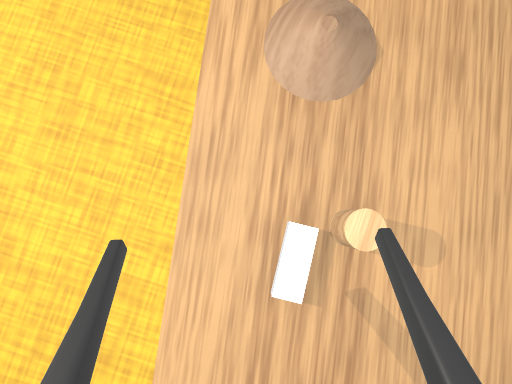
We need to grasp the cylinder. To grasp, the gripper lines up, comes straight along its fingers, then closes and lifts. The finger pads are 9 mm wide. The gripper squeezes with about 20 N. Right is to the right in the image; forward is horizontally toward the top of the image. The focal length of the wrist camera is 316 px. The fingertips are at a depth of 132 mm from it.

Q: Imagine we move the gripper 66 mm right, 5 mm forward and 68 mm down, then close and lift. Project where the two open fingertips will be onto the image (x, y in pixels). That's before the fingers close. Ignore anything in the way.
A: (272, 227) and (435, 220)

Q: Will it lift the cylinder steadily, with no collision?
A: Yes.

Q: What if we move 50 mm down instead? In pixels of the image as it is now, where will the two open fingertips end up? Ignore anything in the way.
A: (159, 237) and (342, 229)

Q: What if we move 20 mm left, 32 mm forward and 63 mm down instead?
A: (134, 183) and (303, 176)

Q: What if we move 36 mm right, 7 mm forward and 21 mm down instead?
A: (218, 226) and (432, 217)

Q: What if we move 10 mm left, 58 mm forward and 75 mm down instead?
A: (157, 147) and (314, 141)

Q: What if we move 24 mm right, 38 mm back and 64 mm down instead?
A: (203, 299) and (375, 291)
